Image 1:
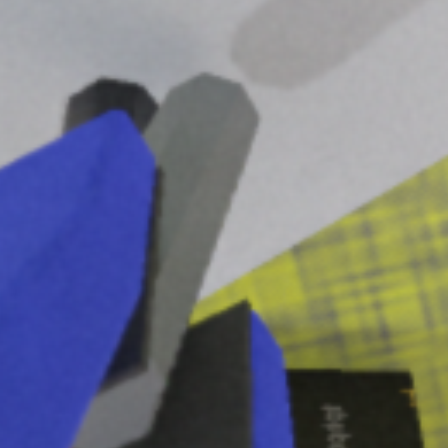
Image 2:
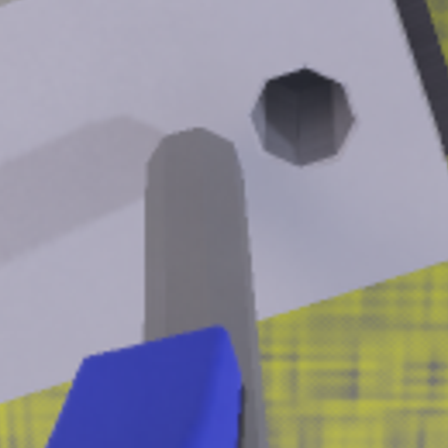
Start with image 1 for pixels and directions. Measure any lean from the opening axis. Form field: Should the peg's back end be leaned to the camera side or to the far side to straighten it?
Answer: The back end should be leaned 9° to the far side.

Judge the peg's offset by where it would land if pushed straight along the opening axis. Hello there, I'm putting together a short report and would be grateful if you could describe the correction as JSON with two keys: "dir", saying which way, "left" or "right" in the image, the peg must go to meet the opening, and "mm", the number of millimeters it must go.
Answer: {"dir": "left", "mm": 10}

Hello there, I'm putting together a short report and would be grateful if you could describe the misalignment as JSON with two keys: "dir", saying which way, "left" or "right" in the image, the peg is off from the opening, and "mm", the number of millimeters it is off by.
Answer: {"dir": "right", "mm": 10}

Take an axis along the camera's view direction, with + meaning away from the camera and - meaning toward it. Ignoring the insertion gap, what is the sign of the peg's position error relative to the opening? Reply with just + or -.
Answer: -

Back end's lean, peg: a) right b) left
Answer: b

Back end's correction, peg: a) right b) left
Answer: a

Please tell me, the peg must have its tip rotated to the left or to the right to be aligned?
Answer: To the left.
